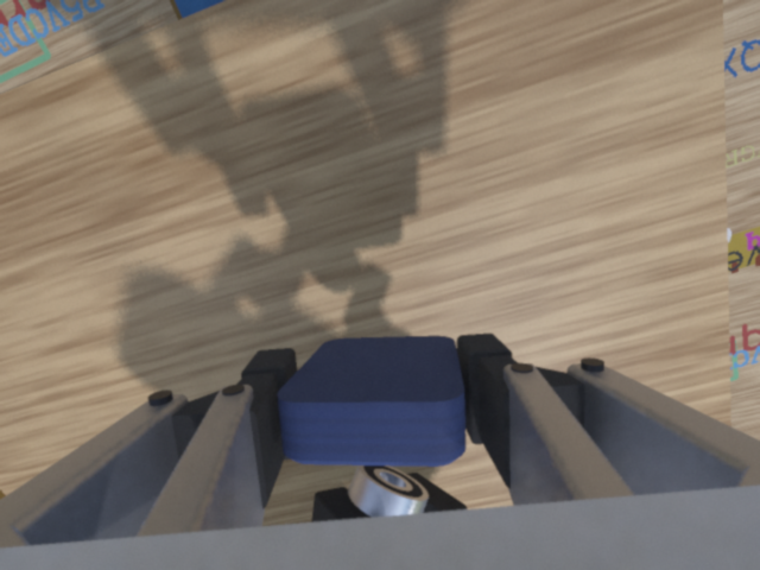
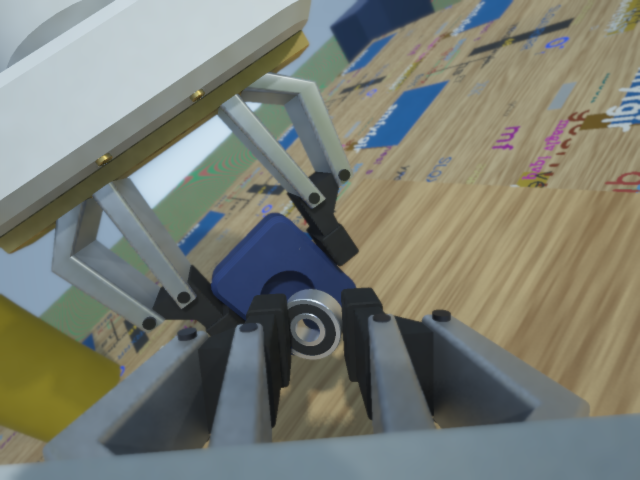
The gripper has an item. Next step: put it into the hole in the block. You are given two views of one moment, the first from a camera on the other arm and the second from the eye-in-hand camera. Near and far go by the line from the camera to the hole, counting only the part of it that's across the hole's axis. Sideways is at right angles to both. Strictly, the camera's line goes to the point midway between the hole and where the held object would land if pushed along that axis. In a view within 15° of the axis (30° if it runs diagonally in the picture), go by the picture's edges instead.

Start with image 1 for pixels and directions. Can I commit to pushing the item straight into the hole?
No. Swing the item's rear end 26° right and 14° away from the camera, pivoting on its leading end. Shift the item 4.2 mm left and 2.8 mm towards the camera. Then push it straight in.
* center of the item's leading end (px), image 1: (393, 479)
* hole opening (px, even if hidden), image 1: (374, 412)
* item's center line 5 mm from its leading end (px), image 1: (386, 495)
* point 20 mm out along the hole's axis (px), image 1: (378, 477)
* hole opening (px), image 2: (288, 298)
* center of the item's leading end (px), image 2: (313, 318)
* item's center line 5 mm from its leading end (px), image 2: (310, 325)
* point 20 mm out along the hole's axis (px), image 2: (298, 317)
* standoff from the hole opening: 22.9 mm
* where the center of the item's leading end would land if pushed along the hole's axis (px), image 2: (300, 297)
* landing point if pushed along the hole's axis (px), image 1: (388, 407)
